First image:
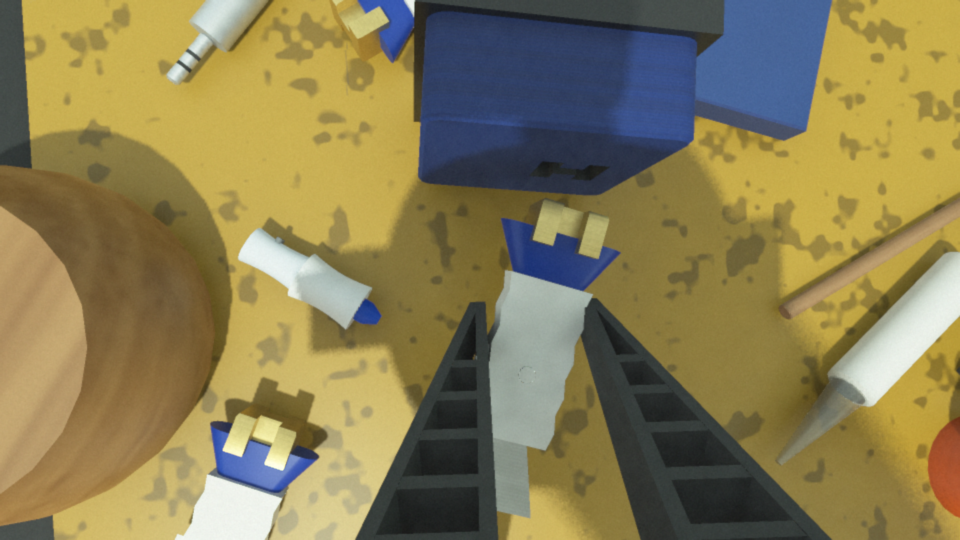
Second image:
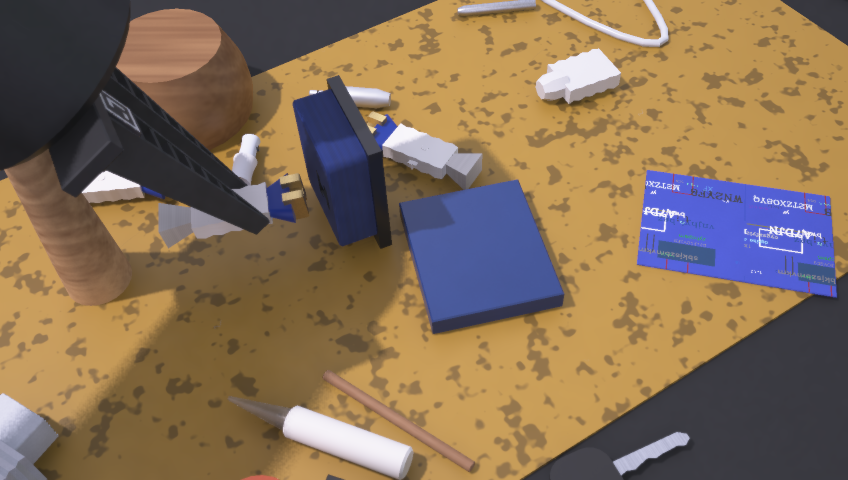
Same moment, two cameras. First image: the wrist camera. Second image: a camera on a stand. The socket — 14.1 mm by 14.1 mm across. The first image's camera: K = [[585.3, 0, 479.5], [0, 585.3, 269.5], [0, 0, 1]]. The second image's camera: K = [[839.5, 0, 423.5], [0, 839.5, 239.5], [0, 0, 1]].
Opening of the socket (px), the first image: (567, 171)
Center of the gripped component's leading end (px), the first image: (568, 209)
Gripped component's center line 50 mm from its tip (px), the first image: (503, 441)
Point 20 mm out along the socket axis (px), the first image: (563, 265)
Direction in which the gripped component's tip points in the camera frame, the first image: [0.27, -0.96, 0.01]
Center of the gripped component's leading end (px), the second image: (304, 194)
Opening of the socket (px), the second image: (323, 191)
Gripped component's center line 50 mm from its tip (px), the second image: (190, 219)
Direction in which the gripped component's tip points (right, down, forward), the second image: [0.98, -0.22, 0.03]
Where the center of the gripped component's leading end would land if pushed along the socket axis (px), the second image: (322, 188)
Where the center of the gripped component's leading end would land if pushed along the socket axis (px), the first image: (570, 169)
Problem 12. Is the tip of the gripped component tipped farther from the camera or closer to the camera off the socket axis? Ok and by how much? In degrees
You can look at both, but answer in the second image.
Closer, 11.3°
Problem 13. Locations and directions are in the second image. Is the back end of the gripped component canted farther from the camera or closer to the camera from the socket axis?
Farther
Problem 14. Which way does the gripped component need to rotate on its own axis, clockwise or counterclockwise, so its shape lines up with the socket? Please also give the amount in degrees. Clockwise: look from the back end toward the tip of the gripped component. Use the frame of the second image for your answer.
Counterclockwise, 0.8°
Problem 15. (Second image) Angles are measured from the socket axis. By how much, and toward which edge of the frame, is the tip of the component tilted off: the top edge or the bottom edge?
6.5° toward the bottom edge
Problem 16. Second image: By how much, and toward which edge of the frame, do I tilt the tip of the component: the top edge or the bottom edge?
6.5° toward the top edge
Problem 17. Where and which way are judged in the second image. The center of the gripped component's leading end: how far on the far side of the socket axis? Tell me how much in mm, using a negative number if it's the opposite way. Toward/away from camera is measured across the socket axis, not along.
-1.3
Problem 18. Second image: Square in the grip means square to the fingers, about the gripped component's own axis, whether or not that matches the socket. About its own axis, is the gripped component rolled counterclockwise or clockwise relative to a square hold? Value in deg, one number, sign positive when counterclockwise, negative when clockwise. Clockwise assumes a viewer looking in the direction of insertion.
-6.9
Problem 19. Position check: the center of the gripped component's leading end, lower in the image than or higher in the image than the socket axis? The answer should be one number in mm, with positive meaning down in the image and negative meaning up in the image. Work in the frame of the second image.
-1.1
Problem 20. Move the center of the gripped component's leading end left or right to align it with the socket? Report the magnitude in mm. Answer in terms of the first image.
Left, 0.5 mm
